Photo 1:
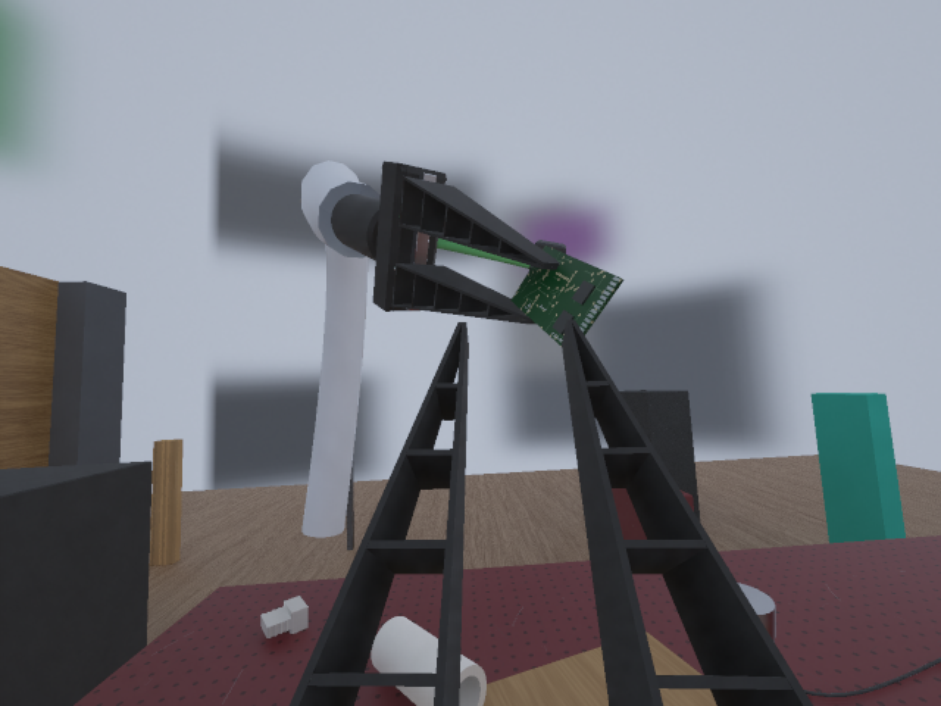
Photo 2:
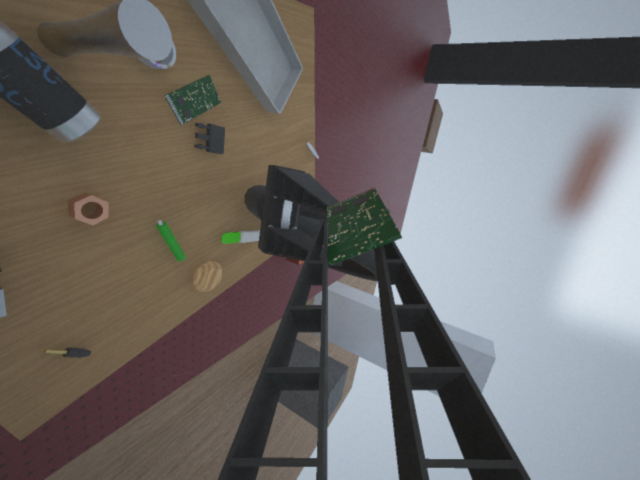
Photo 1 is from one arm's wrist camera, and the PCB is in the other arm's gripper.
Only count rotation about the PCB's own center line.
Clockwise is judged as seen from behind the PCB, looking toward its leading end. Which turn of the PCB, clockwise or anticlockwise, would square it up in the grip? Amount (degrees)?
22 degrees clockwise

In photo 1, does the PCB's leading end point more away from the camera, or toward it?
Toward

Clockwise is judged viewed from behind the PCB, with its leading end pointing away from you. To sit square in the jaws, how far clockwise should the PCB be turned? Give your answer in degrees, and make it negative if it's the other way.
22

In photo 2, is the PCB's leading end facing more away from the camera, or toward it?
Away

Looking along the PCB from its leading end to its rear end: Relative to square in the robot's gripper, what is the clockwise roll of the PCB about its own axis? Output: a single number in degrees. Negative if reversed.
22
